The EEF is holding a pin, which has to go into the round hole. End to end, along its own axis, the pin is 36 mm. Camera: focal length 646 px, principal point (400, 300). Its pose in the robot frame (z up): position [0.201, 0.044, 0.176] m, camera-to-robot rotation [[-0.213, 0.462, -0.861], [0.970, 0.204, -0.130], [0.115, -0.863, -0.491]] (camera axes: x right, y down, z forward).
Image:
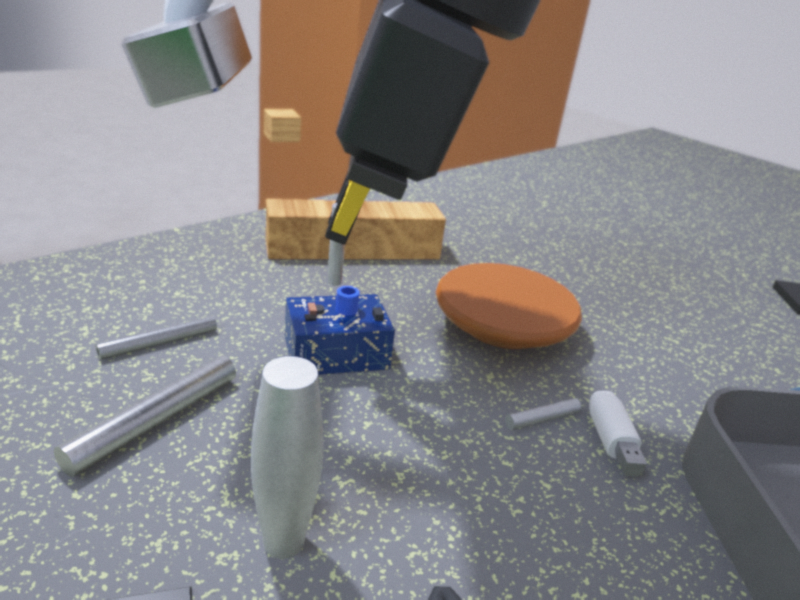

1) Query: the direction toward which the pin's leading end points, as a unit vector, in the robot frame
[0.00, 0.00, -1.00]

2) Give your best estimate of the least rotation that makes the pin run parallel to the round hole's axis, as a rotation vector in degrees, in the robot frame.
[0, 0, 0]

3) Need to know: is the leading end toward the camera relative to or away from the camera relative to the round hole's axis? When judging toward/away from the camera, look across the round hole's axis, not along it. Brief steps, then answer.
Leading end at (334, 282), round hole at (348, 290)
Gap along the axis ≈ 6.6 mm
Pushed straight in, it lands at (333, 295)
Its miss has a component of 5.4 px toward the camera
Scale that way ≈ 1.09 px/mm
Offset = 5.4 / 1.09 = 5.0 mm
Final answer: Toward

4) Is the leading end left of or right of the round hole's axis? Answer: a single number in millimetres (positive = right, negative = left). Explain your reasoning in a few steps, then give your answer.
Leading end at (334, 282), round hole at (348, 290)
Gap along the axis ≈ 6.6 mm
Pushed straight in, it lands at (333, 295)
Its miss has a component of 14.3 px left
Scale that way ≈ 2.23 px/mm
Offset = 14.3 / 2.23 = 6.4 mm
Final answer: -6.4

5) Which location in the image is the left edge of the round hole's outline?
(340, 290)

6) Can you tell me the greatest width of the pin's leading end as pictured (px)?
15 px

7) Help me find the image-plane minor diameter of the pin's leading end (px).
7 px

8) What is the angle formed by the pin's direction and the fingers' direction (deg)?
17°

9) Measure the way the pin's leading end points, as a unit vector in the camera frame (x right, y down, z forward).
[-0.11, 0.86, 0.49]

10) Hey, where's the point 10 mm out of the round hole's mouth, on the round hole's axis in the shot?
(350, 271)

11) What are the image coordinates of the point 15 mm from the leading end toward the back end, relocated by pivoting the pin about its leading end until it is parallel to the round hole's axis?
(336, 251)

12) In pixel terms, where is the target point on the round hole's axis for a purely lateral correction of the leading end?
(349, 278)

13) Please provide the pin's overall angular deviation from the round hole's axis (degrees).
0°
